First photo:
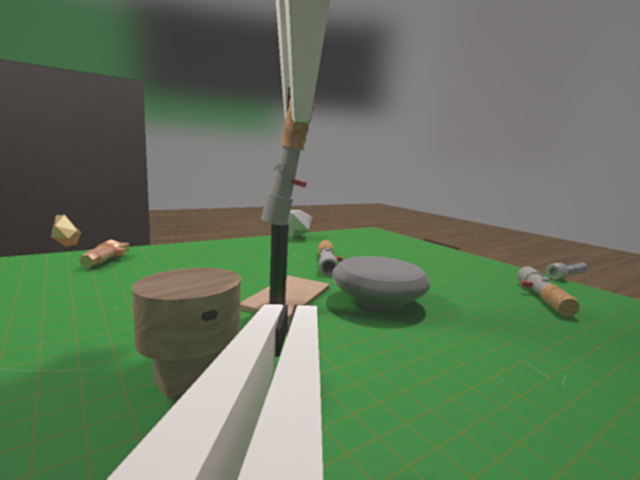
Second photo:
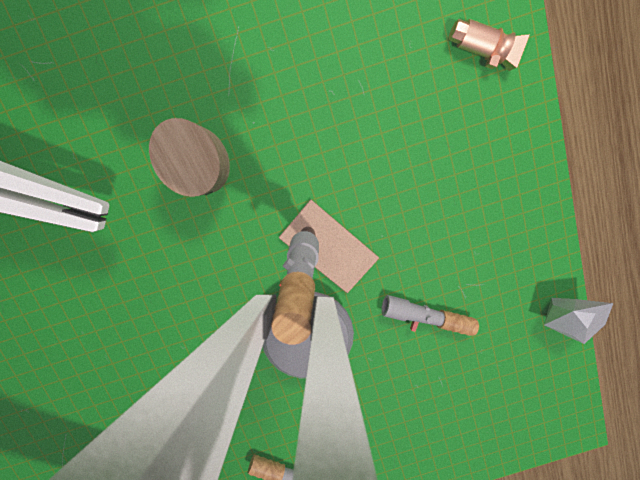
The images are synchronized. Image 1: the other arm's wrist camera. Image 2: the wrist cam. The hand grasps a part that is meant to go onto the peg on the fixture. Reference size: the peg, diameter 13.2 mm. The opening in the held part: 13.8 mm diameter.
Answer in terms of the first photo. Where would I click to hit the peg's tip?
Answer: [280, 223]
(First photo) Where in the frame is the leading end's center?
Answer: [274, 221]
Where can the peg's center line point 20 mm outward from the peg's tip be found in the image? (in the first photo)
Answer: [281, 196]
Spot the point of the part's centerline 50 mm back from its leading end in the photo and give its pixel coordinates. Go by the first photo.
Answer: [290, 153]
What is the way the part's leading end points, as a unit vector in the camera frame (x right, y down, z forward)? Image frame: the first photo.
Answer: [-0.25, 0.94, 0.22]
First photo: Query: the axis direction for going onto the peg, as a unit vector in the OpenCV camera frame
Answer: [-0.06, 0.97, 0.22]
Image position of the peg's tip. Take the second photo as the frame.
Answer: [308, 251]
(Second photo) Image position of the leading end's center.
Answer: [304, 244]
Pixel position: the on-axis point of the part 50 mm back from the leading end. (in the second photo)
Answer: [298, 282]
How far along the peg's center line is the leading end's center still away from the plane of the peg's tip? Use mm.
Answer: 2.2 mm
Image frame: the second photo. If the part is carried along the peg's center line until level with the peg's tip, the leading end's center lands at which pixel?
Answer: [304, 243]
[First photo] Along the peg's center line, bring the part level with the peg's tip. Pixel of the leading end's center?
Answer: [274, 224]
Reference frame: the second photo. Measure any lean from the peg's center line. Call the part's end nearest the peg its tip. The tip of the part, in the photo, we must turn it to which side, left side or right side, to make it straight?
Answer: left
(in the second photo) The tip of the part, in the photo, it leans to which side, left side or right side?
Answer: right
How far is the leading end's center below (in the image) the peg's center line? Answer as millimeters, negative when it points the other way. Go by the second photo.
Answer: -5.0
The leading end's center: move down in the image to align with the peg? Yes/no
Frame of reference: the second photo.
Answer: yes
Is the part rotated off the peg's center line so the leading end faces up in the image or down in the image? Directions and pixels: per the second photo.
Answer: up
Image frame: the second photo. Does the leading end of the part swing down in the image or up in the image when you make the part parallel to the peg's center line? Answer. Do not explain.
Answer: down
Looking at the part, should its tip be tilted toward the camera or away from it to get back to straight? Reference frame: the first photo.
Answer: toward
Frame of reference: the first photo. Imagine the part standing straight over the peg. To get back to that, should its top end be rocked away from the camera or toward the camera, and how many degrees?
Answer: Away from the camera, 1.6 degrees.
